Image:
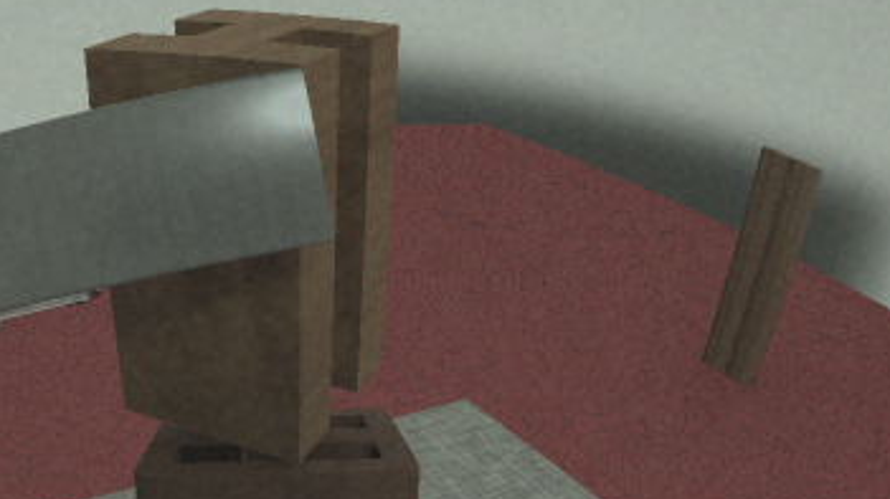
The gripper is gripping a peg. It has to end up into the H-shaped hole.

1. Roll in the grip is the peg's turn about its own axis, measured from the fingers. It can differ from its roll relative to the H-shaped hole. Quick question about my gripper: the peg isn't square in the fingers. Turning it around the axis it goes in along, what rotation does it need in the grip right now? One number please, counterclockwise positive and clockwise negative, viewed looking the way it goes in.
28°
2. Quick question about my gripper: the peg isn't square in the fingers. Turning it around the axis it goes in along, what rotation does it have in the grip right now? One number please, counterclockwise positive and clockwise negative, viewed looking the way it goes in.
-28°
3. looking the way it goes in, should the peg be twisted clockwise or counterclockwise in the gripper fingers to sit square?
counterclockwise
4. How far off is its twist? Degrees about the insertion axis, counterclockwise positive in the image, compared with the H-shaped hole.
-28
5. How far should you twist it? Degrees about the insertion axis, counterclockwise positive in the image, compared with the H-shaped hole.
+28
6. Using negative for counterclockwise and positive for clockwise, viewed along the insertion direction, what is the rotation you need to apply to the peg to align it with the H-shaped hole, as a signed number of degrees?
-28°
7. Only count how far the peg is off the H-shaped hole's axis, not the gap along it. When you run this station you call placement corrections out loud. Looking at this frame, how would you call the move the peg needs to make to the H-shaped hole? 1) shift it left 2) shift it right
2
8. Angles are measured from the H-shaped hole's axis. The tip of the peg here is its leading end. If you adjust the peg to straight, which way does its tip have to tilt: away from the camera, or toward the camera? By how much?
Toward the camera, 24 degrees
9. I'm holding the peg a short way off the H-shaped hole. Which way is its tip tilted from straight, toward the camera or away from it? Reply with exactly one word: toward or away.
away
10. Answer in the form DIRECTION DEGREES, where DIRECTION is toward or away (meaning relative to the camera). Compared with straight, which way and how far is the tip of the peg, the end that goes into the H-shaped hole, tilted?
away 24
